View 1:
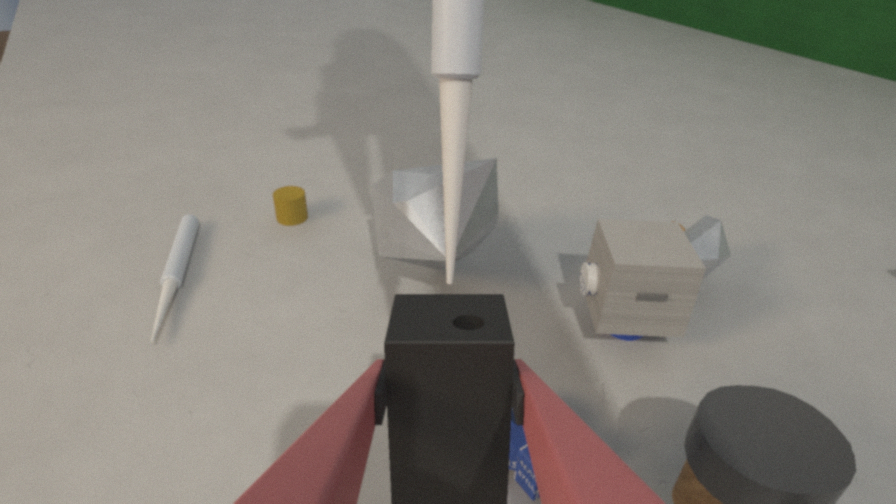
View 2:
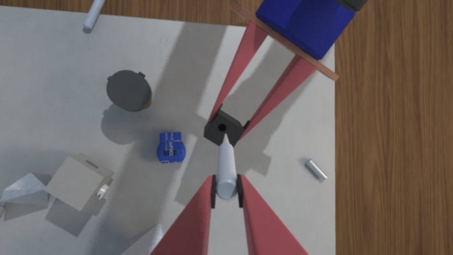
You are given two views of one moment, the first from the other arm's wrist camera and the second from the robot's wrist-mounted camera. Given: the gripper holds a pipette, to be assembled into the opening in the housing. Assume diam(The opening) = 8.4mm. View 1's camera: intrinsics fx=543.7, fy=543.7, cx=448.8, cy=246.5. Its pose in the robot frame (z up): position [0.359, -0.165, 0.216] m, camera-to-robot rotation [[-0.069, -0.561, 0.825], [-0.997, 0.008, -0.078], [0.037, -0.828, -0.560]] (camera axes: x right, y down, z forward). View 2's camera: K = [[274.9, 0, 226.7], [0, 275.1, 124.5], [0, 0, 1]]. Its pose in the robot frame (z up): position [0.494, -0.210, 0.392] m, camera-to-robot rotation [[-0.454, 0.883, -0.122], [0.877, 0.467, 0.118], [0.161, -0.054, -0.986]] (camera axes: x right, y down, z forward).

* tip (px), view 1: [449, 282]
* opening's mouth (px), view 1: [468, 322]
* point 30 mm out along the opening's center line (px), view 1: [469, 211]
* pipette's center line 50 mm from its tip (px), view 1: [456, 81]
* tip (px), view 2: [225, 134]
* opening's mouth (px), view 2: [222, 127]
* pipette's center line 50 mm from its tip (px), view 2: [225, 149]
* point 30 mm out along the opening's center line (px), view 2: [223, 134]
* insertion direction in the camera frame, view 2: [-0.06, -0.17, 0.98]
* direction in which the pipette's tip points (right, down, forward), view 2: [-0.01, -0.20, 0.98]
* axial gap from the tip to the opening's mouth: 10 mm
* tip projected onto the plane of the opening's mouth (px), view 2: [225, 132]
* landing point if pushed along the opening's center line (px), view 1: [449, 318]

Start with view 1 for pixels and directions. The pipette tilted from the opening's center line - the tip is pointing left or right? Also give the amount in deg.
left, 2°

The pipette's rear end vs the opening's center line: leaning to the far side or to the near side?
far side

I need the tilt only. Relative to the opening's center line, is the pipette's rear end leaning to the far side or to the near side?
far side

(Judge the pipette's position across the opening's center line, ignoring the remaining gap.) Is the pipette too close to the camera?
No.

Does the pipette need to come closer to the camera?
Yes.

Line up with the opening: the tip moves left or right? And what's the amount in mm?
right, 5 mm

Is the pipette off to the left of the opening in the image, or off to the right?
It's off to the left.
